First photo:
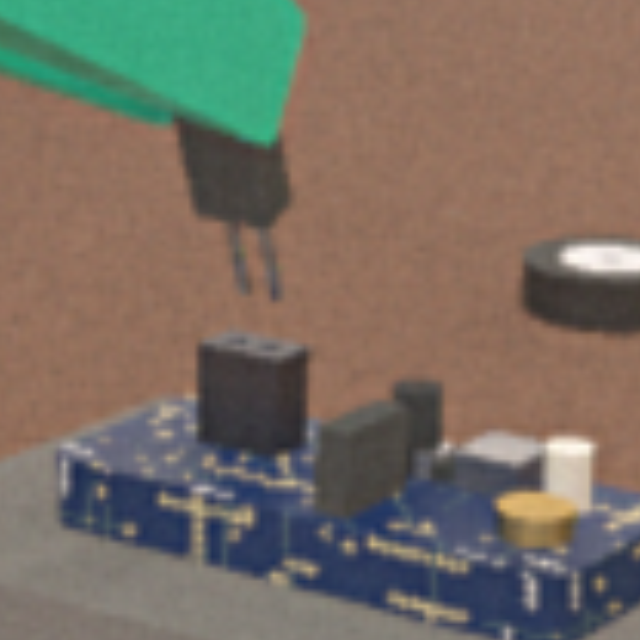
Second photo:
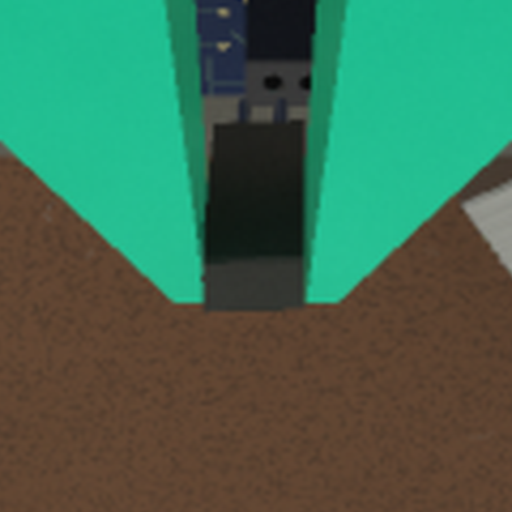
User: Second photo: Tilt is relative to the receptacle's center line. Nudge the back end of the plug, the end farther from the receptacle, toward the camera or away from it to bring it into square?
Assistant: Away from it
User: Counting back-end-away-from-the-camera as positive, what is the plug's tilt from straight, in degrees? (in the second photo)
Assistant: -20.7 degrees
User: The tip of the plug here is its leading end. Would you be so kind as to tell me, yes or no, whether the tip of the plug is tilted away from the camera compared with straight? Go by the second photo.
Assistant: Yes
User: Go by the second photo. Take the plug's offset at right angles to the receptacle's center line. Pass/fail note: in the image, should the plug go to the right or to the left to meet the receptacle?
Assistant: To the right
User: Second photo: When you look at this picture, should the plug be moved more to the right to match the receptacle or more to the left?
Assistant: right
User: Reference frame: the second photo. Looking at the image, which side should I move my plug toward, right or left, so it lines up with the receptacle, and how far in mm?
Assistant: Right, 2.7 mm
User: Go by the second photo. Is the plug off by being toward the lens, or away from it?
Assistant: Toward the lens, 3.0 mm.
